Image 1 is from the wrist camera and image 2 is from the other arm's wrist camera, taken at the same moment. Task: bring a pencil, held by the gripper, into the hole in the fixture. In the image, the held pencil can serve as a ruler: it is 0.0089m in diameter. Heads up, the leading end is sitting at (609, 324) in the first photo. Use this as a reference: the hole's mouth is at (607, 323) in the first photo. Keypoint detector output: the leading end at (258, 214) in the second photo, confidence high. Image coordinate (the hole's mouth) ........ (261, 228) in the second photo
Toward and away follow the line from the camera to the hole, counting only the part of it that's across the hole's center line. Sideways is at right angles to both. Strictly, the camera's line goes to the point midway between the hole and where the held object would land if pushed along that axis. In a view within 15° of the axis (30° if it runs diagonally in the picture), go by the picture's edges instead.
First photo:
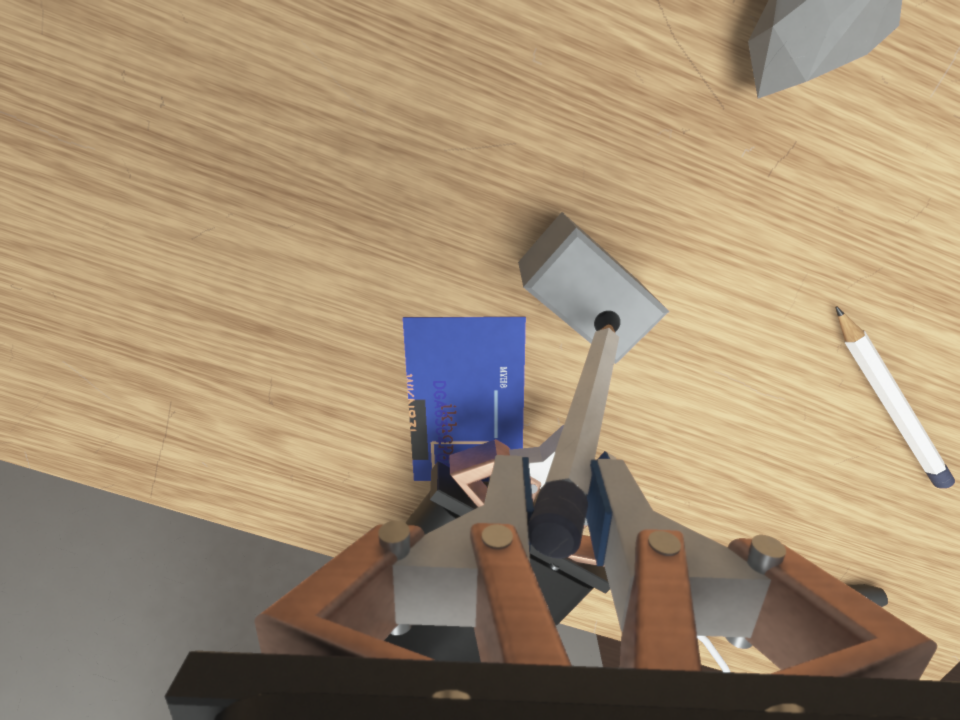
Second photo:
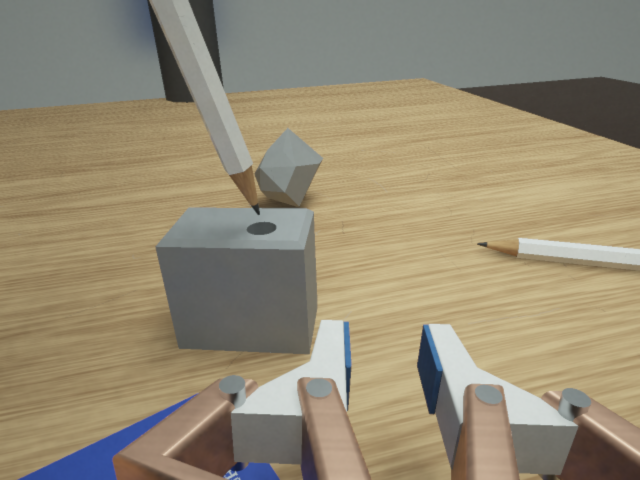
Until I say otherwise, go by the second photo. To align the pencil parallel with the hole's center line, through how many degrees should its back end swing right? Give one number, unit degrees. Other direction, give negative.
+14.6

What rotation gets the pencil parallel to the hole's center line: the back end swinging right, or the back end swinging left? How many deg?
14.6 deg right

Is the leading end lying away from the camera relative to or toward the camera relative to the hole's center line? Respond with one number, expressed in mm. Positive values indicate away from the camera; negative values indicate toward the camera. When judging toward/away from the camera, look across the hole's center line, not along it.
+1

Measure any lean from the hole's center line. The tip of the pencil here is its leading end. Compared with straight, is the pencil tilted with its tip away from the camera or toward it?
It's tilted with its tip away from the camera.

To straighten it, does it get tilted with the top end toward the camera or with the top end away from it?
Top away
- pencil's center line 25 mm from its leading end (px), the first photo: (603, 349)
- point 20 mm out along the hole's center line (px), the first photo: (619, 343)
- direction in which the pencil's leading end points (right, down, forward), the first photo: [0.29, -0.36, 0.89]
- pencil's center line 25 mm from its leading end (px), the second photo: (228, 142)
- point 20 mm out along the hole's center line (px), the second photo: (255, 167)
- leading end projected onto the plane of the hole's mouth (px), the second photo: (260, 227)
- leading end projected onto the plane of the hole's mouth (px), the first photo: (607, 320)

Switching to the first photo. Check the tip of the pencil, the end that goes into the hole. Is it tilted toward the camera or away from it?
Away from it

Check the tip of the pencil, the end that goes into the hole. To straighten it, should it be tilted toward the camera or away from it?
Toward the camera
